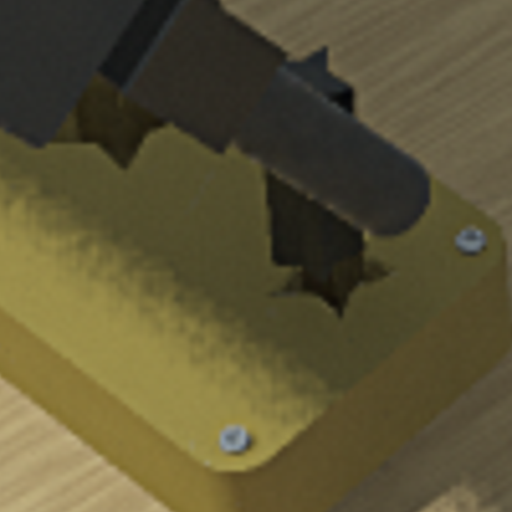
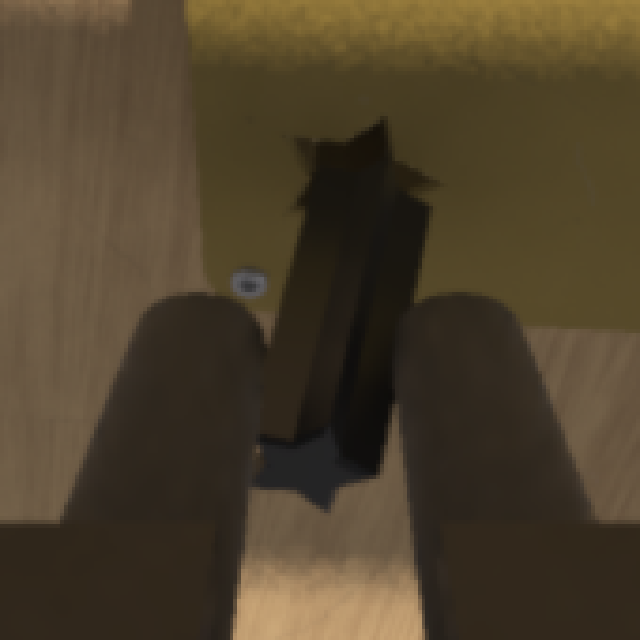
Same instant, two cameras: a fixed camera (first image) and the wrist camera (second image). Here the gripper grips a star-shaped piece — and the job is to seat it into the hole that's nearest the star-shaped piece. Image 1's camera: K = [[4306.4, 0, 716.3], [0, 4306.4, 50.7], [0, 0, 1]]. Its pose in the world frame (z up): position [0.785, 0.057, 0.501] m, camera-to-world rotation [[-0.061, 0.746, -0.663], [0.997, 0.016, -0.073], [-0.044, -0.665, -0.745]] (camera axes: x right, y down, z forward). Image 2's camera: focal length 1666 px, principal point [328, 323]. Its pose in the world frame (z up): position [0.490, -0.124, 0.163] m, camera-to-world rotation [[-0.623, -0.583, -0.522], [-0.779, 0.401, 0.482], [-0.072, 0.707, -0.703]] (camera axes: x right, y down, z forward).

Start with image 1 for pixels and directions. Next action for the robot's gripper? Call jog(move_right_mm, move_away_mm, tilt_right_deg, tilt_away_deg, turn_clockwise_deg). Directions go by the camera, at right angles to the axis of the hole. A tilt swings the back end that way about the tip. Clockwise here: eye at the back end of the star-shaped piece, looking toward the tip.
jog(1.6, -1.0, -3, 5, 0)
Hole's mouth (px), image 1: [331, 267]
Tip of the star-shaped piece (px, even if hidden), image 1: [317, 249]
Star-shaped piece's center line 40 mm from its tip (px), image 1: [303, 79]
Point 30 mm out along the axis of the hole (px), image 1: [307, 131]
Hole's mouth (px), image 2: [355, 179]
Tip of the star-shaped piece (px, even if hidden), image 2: [369, 196]
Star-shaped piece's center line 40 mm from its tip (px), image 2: [305, 472]
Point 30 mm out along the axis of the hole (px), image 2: [337, 375]
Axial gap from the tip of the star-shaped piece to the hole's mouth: 3 mm
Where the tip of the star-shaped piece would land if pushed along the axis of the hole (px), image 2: [371, 175]
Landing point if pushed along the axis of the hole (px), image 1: [320, 264]
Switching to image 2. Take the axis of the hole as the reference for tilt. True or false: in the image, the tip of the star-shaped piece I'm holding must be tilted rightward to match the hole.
False
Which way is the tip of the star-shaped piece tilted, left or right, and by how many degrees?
Right, 5.5 degrees
